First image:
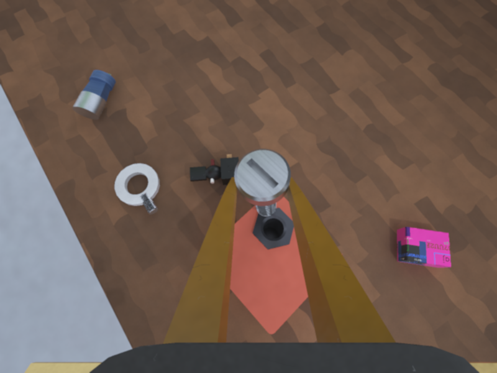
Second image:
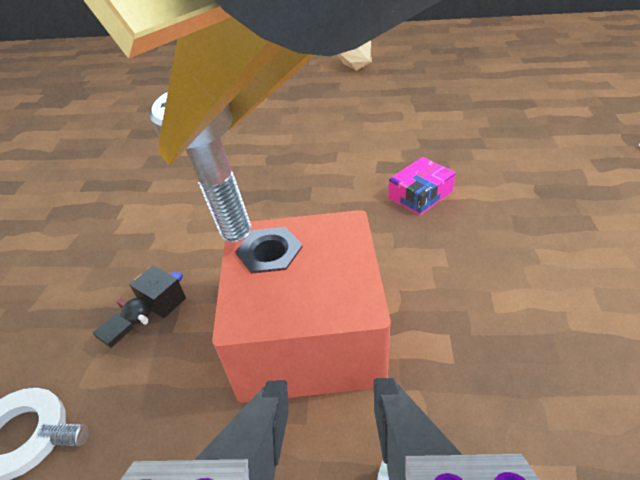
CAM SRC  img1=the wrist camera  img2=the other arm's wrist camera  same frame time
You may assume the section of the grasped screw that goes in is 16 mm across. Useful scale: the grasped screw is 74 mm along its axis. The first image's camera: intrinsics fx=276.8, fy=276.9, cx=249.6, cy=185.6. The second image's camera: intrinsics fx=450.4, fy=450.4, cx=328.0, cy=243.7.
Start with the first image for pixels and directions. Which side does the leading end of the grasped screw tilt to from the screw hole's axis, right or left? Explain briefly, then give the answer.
Leading end at [266, 206]
50 mm back along its center line: [263, 187]
If it were straight, that would be at [270, 186]
The difference has a component of 6.7 px left
At about 1.63 px/mm, that's 6.7 / 1.63 = 4.1 mm
Its top leans asin(4.1 / 50) = 5° that way, so its leading end points right
Answer: Right

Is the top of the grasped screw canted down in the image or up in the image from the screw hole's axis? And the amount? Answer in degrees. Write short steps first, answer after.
Leading end at [266, 206]
50 mm back along its center line: [263, 187]
If it were straight, that would be at [270, 186]
The difference has a component of 0.3 px down in the image
At about 1.55 px/mm, that's 0.3 / 1.55 = 0.2 mm
Its top leans asin(0.2 / 50) = 0° that way
Answer: 0 degrees

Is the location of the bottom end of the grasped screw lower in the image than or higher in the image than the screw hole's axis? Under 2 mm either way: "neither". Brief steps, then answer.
Leading end at [266, 206], screw hole at [273, 227]
Gap along the axis ≈ 8.2 mm
Pushed straight in, it lands at [265, 209]
Its miss has a component of 18.6 px up in the image
Scale that way ≈ 1.23 px/mm
Offset = 18.6 / 1.23 = 15.1 mm
Answer: Higher
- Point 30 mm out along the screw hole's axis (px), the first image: [277, 220]
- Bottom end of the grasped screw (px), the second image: [236, 231]
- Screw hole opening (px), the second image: [268, 247]
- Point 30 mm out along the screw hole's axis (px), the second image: [258, 202]
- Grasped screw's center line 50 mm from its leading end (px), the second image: [205, 151]
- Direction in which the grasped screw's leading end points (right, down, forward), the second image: [0.11, 0.67, 0.73]
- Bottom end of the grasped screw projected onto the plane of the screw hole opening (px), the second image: [239, 243]
